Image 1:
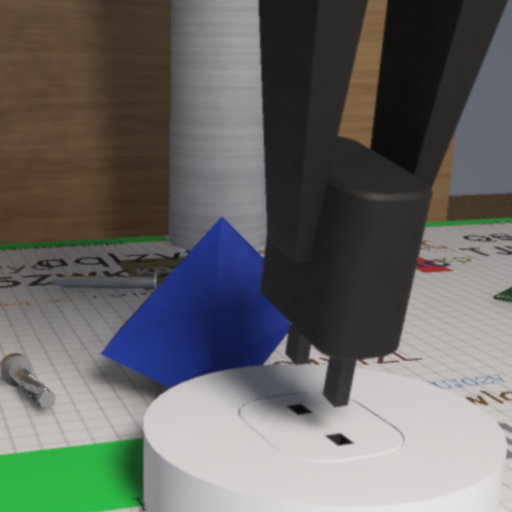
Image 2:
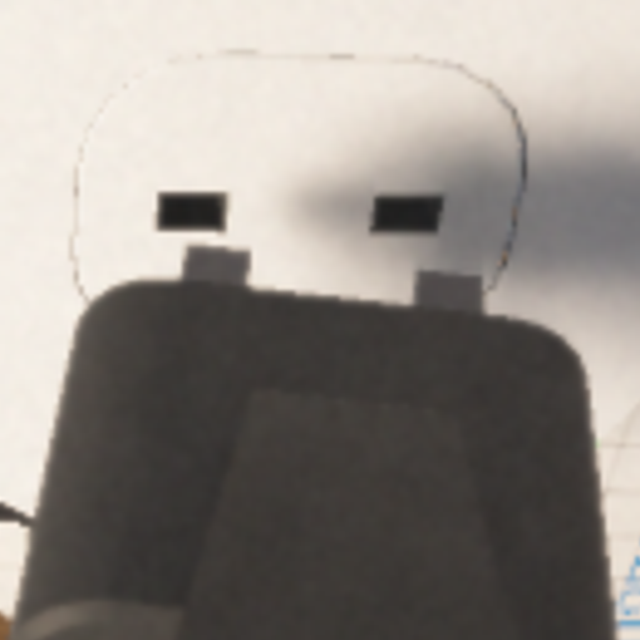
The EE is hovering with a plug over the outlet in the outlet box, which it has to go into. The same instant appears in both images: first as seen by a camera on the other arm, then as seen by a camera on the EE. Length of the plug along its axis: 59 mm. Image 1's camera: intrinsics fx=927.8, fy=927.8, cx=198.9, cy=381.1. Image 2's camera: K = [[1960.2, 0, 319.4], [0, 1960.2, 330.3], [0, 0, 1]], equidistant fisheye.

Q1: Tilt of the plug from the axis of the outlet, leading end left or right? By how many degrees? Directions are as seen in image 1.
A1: left, 5°
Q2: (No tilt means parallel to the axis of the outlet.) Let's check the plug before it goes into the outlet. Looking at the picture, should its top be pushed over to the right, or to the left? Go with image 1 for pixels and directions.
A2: Left
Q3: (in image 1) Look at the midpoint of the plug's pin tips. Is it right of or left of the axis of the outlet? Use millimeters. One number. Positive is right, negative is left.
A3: -1.7
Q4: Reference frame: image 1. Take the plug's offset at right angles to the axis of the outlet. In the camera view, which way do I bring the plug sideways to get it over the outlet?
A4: To the right
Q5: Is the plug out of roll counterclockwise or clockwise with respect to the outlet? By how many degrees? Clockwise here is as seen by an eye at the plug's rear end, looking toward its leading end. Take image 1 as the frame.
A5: 0°
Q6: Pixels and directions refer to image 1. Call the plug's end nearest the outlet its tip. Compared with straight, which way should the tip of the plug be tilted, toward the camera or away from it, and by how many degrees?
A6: Toward the camera, 10°
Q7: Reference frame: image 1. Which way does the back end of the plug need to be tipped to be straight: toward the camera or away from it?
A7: The back end needs to be tipped away from the camera.
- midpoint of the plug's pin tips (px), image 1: (314, 380)
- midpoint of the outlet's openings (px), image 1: (318, 423)
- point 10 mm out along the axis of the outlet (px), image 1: (320, 388)
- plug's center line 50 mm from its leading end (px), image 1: (345, 198)
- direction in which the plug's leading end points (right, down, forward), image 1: [-0.08, 0.86, 0.51]
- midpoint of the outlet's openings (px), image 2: (300, 213)
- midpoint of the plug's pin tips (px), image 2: (332, 273)
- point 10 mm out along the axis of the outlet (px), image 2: (316, 271)
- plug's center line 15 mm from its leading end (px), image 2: (327, 370)
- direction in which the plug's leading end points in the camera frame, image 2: [0.03, -0.60, 0.80]
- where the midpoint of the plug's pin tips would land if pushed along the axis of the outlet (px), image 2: (312, 201)
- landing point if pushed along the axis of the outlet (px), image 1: (312, 423)
